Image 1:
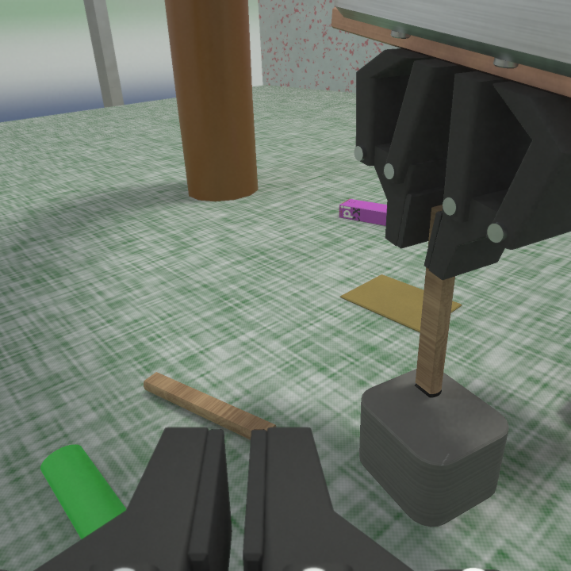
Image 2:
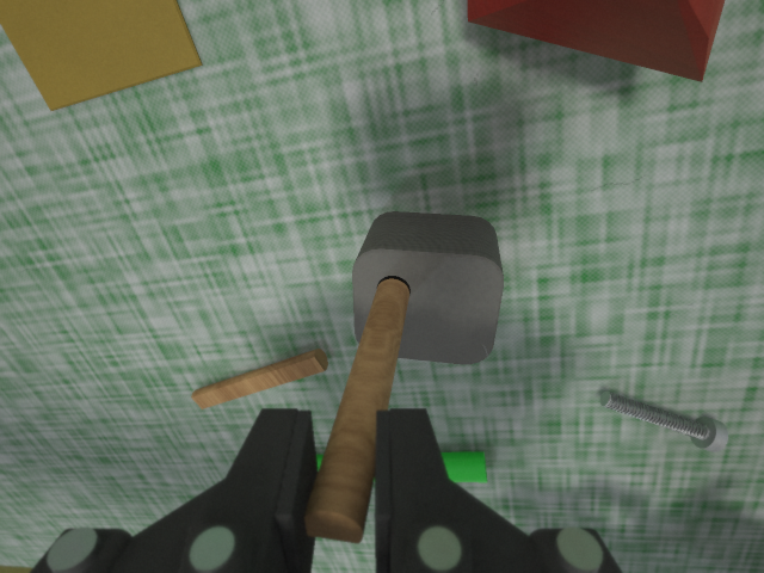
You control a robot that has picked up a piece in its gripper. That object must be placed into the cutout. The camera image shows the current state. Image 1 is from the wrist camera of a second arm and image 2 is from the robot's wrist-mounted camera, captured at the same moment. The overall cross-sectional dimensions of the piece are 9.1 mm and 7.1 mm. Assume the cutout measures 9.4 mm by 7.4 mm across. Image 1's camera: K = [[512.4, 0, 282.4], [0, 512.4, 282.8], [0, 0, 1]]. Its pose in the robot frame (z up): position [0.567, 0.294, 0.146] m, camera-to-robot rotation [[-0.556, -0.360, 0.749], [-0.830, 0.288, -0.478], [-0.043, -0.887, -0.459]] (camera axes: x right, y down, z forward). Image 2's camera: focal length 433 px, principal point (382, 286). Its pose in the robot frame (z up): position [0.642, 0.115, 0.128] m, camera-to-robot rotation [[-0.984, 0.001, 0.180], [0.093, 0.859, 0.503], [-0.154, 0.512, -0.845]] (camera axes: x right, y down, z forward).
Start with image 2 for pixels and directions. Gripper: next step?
It's lined up and straight, so guide it straight in.
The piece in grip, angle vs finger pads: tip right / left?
Right
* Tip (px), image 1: (428, 385)
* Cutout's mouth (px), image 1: (427, 388)
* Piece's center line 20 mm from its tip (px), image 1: (433, 338)
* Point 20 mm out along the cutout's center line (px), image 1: (432, 341)
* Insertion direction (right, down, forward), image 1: [0.04, 0.89, 0.46]
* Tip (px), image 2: (392, 293)
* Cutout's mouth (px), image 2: (393, 290)
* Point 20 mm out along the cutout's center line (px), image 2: (382, 334)
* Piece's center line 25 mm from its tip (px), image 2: (377, 352)
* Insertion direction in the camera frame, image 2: [0.15, -0.51, 0.85]
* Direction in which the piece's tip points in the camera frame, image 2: [0.16, -0.51, 0.84]
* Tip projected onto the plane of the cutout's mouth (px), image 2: (393, 290)
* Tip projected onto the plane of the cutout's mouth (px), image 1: (427, 389)
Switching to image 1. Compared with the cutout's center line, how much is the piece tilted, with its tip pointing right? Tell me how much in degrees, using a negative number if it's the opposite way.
0
